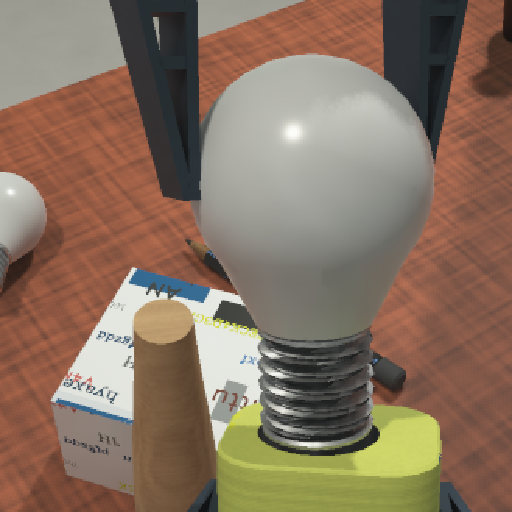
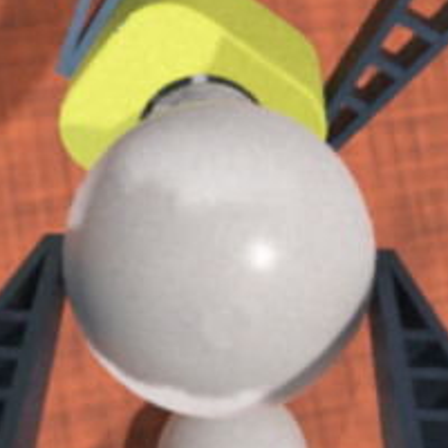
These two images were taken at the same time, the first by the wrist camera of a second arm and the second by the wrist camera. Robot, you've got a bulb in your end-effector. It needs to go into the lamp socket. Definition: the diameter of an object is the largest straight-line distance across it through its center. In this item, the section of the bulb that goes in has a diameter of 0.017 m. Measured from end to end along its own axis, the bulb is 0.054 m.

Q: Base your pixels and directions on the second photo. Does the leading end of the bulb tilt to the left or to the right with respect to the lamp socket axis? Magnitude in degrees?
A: left, 4°
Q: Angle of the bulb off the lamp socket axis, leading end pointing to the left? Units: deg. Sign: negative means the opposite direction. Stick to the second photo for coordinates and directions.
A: 4
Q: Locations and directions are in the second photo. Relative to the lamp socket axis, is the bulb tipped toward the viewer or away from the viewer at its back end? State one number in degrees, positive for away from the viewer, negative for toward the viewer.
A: -4
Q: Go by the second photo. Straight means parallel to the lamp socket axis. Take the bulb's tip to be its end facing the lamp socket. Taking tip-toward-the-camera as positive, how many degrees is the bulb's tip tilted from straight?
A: -4 degrees
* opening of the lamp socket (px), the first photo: (318, 432)
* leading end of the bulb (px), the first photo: (317, 426)
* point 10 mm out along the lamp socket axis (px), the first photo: (319, 367)
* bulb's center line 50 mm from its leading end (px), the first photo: (308, 87)
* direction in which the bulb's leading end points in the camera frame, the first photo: [0.03, 0.96, 0.29]
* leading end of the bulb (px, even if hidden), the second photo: (205, 140)
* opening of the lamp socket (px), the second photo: (203, 137)
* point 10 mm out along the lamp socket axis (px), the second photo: (200, 168)
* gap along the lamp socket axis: 0.8 mm
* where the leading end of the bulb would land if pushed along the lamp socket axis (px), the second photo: (205, 137)
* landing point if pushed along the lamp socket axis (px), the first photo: (317, 432)
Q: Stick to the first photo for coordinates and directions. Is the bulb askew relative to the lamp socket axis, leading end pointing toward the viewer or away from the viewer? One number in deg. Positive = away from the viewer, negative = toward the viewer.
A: 5
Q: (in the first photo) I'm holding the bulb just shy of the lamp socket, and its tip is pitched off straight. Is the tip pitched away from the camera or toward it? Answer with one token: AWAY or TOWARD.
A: AWAY
